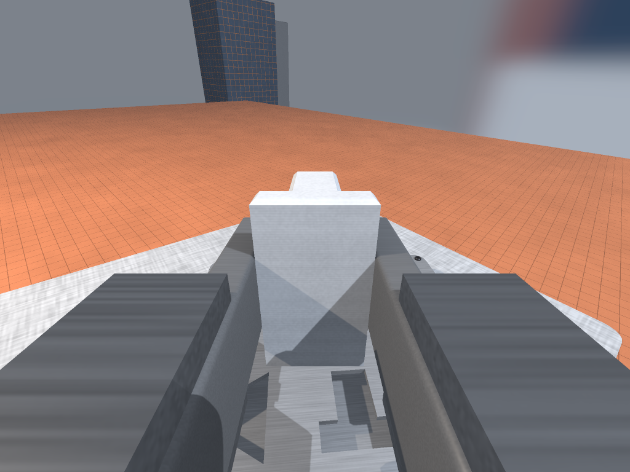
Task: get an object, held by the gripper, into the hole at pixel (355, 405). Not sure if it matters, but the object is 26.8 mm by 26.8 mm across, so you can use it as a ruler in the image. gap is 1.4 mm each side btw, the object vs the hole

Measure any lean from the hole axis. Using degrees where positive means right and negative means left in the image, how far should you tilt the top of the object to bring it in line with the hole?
2°

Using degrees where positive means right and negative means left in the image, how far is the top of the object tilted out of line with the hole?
-2°

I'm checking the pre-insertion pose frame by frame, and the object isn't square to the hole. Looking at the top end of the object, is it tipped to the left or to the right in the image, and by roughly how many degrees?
To the left, about 2°

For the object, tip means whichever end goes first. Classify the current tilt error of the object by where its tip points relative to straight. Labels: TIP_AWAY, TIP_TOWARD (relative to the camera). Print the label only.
TIP_TOWARD

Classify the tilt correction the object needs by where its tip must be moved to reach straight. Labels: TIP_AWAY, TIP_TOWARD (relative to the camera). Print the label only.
TIP_AWAY

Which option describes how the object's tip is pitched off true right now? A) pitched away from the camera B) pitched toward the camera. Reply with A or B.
B

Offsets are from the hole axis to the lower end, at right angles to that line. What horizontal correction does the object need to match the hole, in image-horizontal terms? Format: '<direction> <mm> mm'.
right 16.7 mm

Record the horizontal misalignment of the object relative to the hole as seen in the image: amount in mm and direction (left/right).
16.7 mm left

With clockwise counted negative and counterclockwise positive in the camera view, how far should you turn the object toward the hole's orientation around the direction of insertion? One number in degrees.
+5°

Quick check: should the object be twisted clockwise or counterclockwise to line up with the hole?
counterclockwise

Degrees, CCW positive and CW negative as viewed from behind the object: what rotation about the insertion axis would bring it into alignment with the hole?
5°
